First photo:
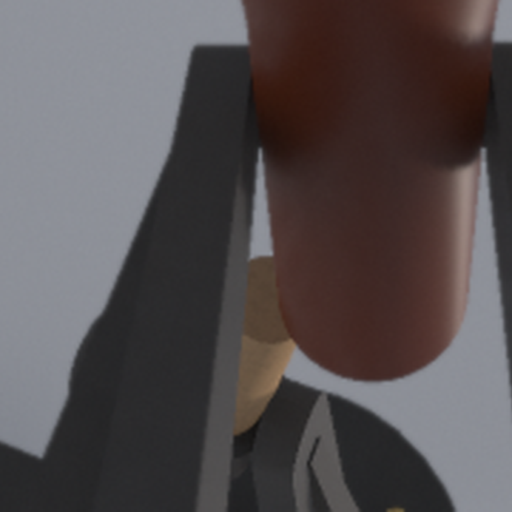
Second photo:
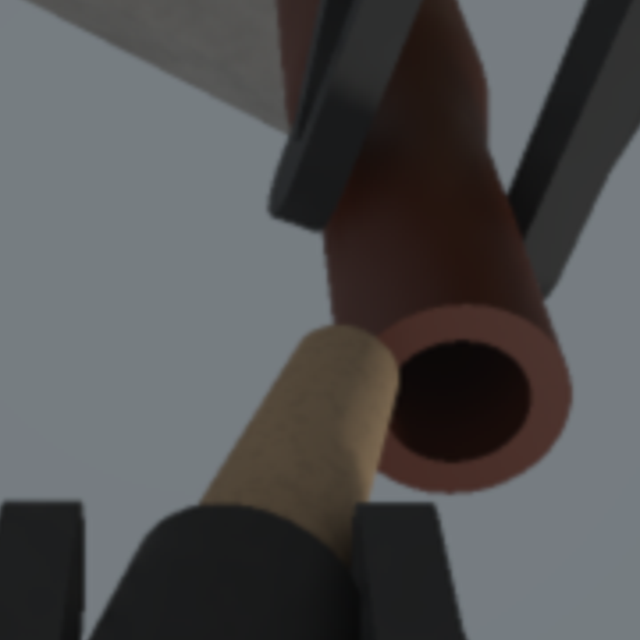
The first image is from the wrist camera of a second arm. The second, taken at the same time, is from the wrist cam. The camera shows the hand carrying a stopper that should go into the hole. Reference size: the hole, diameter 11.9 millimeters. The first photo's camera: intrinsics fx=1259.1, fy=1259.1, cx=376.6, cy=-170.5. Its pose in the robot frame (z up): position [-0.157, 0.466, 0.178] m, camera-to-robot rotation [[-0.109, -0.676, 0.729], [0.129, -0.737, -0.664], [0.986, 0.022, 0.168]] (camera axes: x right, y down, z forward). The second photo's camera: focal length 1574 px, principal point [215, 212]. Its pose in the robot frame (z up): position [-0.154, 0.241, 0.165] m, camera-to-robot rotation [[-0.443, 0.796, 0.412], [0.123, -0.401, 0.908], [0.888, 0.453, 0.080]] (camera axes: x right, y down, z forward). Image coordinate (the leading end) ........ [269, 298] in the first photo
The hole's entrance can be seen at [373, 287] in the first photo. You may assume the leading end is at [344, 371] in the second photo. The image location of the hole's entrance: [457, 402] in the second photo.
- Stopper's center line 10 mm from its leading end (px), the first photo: [249, 333]
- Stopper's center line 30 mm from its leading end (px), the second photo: [237, 623]
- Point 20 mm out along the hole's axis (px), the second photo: [495, 564]
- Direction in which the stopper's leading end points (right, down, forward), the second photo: [0.29, -0.44, 0.85]
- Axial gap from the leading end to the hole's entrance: 1 mm
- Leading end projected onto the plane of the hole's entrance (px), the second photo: [343, 362]
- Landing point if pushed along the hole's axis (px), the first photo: [268, 291]

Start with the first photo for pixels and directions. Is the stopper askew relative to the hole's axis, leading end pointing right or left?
Right

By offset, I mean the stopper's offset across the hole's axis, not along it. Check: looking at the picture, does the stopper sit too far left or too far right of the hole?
Too far left

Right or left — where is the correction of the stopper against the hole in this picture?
Right

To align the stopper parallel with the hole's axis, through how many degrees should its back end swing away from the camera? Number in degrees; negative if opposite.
-8

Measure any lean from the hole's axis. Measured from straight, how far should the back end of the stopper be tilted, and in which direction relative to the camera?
8°, toward the camera
